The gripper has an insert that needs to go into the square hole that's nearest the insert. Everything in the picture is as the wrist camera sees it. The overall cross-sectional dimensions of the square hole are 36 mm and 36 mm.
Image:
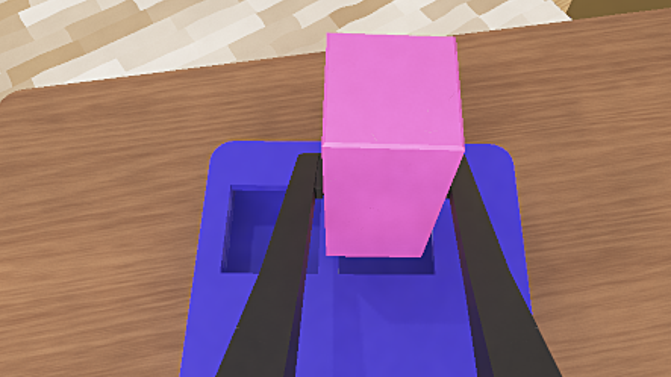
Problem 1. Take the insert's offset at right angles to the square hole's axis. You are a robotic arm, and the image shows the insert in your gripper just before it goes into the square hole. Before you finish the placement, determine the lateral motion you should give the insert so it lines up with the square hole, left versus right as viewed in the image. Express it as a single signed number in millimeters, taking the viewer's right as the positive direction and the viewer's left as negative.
+5.3 mm
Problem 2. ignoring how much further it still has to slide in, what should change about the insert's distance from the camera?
make it closer
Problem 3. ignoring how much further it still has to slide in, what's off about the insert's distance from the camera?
it's too far
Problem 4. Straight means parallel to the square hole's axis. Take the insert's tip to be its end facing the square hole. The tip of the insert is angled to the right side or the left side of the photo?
It is angled to the left side.
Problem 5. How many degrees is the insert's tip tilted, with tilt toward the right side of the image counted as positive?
-2°
